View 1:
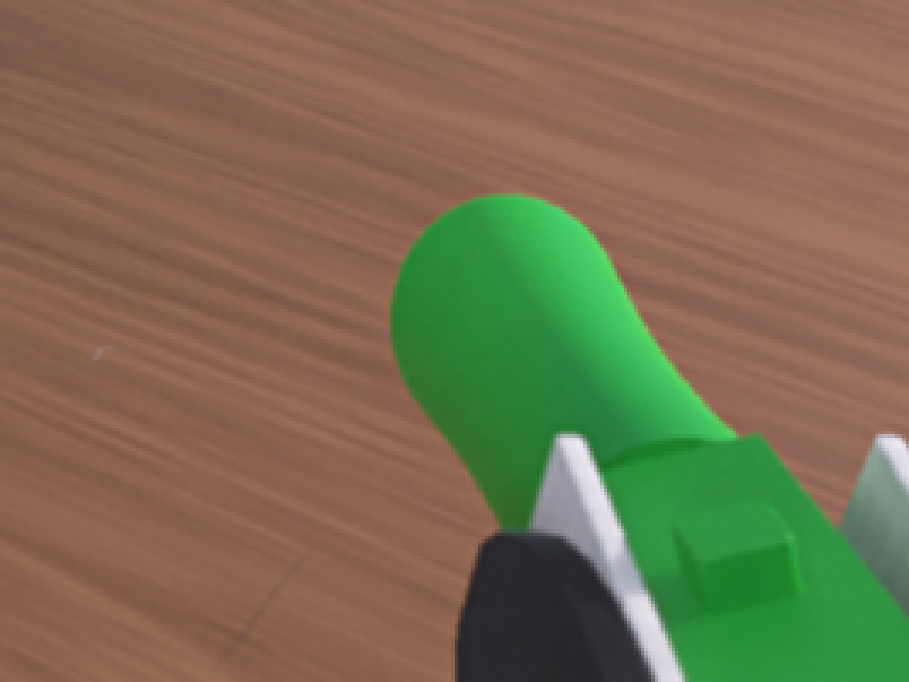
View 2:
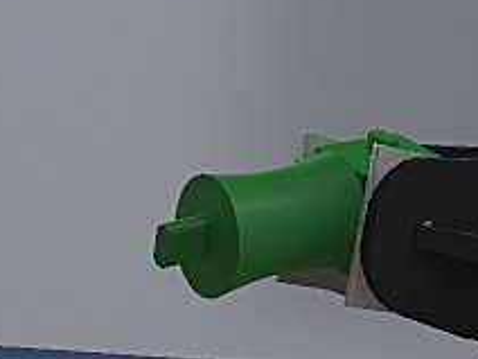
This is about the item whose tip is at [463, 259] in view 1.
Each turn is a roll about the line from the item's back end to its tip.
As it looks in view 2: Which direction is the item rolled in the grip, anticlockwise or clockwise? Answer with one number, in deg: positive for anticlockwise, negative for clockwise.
-16
